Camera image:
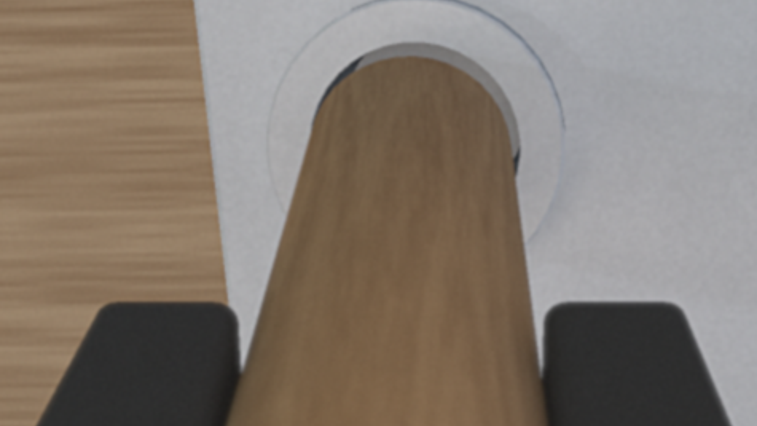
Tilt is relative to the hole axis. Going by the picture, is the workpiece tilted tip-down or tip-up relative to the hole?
tip-up
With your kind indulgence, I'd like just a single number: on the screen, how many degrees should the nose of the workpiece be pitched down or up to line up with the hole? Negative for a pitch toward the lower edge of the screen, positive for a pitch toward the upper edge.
-8°
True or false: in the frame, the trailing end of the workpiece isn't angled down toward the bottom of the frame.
False
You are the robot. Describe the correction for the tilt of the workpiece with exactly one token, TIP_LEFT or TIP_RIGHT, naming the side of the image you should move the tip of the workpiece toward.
TIP_RIGHT
